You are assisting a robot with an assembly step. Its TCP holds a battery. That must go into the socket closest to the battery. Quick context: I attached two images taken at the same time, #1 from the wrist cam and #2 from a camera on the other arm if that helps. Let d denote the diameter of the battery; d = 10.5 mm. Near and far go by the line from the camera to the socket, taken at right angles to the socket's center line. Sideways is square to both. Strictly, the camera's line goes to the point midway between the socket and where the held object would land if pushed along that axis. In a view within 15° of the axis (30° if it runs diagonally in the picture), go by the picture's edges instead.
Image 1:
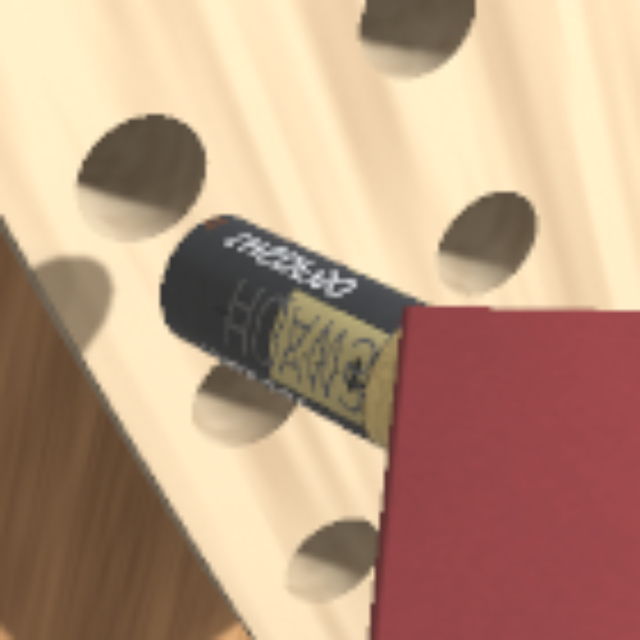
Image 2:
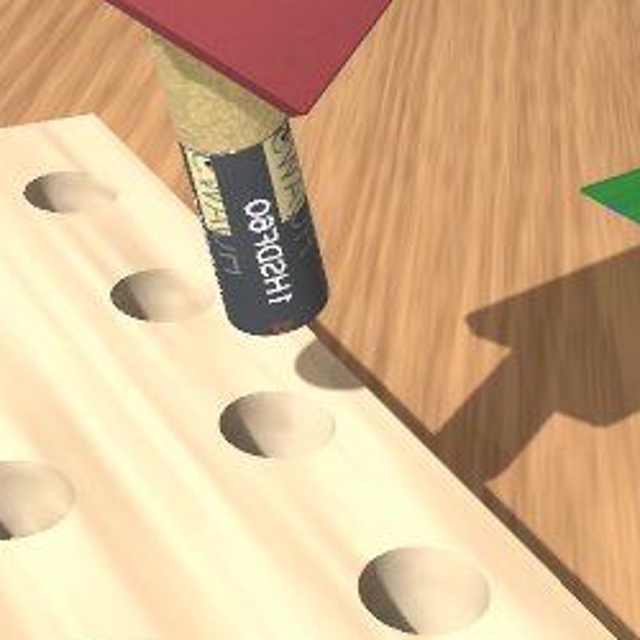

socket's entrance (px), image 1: (142, 179)
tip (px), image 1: (209, 277)
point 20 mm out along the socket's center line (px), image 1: (245, 303)
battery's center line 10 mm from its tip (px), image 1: (296, 321)
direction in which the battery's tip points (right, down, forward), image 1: [-0.76, -0.31, 0.56]
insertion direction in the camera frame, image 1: [-0.56, -0.49, 0.67]
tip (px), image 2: (278, 303)
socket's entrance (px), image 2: (277, 423)
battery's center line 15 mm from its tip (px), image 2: (247, 182)
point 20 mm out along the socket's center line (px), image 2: (289, 250)
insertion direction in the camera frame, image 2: [-0.09, 0.93, 0.36]
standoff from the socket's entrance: 12.7 mm
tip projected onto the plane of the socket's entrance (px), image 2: (271, 411)
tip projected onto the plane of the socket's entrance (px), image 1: (146, 201)

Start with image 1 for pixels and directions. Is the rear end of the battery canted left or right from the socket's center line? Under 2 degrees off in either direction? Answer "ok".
right

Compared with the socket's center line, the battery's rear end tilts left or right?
right

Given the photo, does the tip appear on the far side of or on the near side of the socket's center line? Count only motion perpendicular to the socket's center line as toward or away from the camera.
far side
